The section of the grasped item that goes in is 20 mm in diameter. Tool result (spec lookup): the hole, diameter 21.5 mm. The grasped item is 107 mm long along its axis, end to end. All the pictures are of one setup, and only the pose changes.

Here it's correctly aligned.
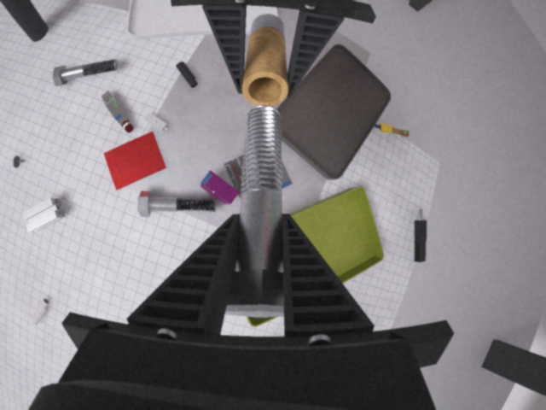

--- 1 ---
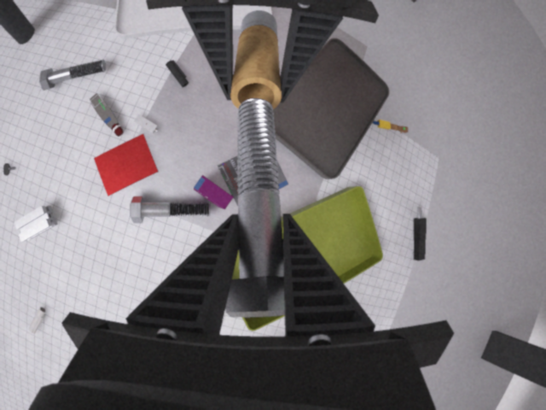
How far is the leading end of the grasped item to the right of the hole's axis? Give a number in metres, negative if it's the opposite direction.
0.0000

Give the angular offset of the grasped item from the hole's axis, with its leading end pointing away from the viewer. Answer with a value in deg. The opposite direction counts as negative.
-4
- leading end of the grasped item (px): (255, 109)
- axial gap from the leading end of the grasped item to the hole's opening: 0.0106 m

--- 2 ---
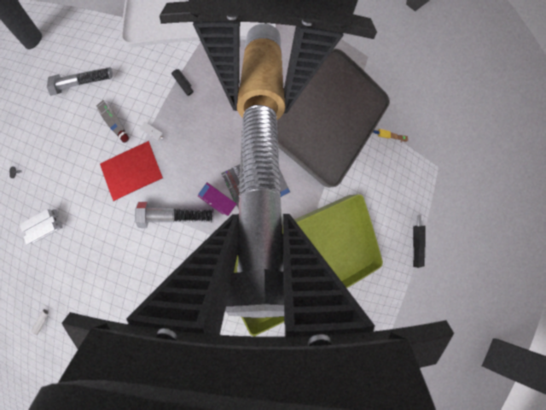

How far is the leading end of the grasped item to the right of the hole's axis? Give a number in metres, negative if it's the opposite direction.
-0.0006

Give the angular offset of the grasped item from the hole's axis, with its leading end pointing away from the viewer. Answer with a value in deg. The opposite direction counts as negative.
0
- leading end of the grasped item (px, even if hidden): (259, 116)
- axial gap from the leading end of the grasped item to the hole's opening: 0.0117 m

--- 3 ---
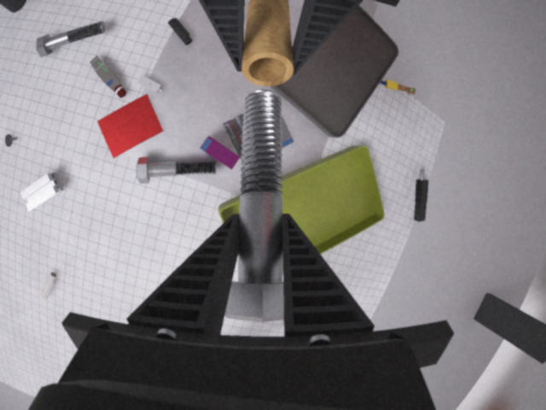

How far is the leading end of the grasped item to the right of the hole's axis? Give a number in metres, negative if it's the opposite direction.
-0.0022

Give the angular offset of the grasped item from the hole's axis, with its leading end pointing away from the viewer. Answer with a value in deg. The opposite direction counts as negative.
-1
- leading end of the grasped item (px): (263, 99)
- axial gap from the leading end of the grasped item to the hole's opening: 0.0216 m

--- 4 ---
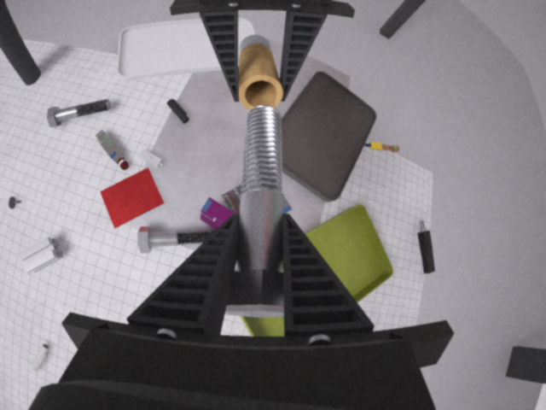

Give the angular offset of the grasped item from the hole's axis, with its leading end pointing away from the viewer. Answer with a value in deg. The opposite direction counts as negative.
-10
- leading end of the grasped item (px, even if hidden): (264, 116)
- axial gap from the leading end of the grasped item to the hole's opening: 0.0303 m
